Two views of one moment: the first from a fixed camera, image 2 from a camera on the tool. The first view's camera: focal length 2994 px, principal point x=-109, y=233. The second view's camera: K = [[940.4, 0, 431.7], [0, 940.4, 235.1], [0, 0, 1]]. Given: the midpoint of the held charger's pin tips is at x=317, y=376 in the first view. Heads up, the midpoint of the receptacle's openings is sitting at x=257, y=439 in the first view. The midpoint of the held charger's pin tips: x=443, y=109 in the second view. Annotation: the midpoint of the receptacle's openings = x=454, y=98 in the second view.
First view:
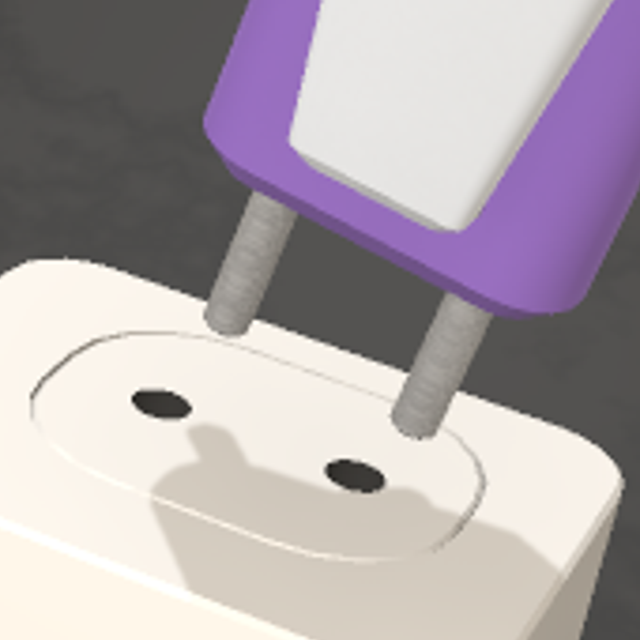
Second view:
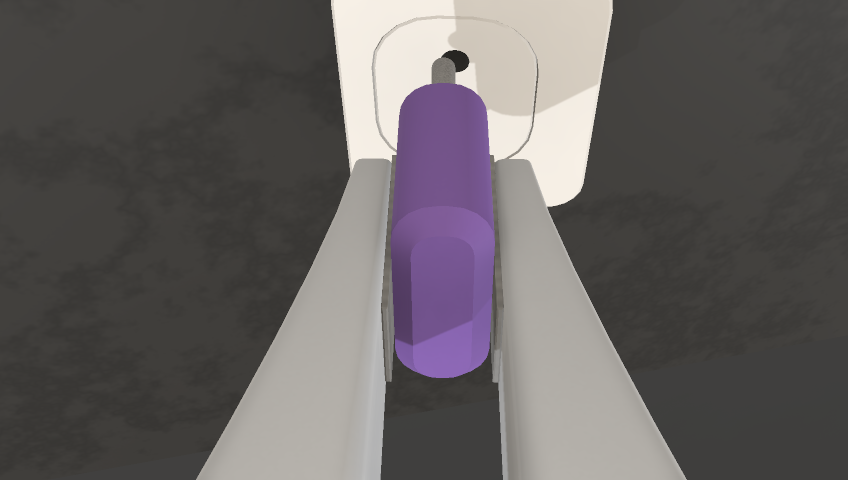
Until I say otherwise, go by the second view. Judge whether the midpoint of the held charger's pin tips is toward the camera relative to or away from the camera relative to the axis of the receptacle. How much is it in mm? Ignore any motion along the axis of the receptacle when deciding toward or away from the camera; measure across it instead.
Toward, 3 mm
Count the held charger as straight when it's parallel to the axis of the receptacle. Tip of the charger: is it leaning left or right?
Left.
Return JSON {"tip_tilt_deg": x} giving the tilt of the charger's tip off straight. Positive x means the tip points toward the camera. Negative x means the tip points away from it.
{"tip_tilt_deg": -10}
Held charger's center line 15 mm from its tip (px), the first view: x=376, y=241
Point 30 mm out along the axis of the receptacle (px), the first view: x=324, y=139
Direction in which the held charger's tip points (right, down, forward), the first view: [-0.27, 0.80, 0.53]
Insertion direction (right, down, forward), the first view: [-0.14, 0.89, 0.44]
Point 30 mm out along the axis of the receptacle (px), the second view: x=446, y=211
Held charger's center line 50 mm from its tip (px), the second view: x=442, y=290
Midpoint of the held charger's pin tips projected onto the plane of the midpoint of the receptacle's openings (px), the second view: x=445, y=84
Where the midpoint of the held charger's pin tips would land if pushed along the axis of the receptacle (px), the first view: x=301, y=445
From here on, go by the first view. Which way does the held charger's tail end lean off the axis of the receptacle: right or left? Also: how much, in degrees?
Right, 9°
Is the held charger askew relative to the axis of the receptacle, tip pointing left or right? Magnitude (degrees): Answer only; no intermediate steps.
Left, 9°
